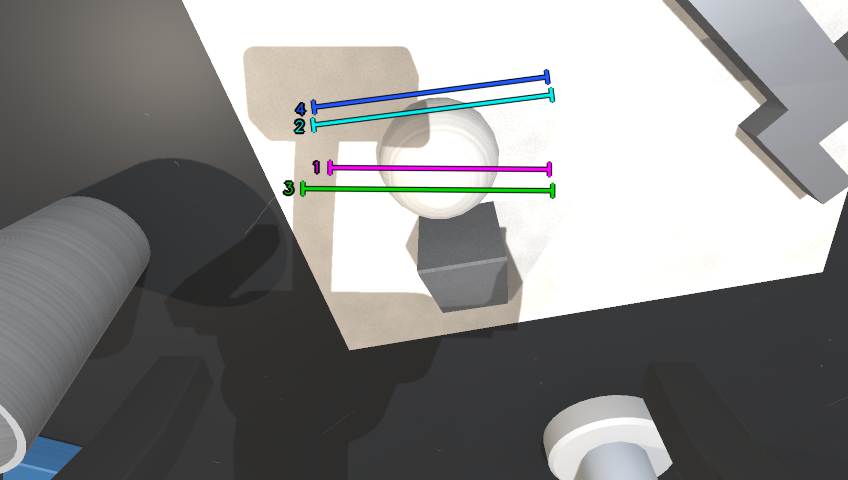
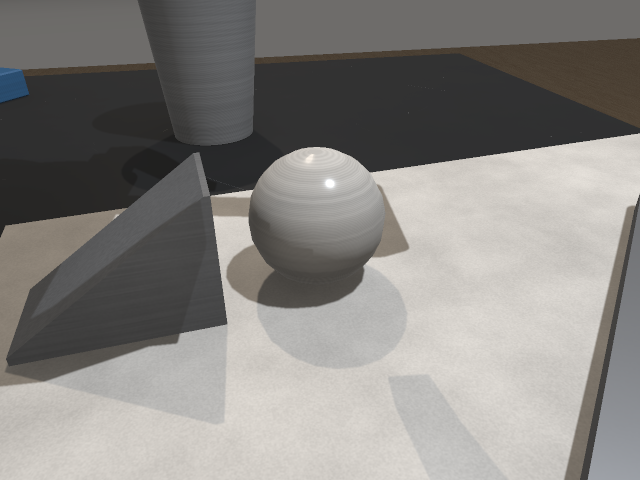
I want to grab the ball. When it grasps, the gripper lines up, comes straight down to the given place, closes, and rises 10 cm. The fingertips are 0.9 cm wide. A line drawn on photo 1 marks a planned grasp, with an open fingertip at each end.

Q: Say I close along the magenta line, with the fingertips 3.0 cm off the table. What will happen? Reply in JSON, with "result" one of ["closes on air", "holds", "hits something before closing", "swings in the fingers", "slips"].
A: {"result": "holds"}

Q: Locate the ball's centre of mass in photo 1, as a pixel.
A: (438, 159)
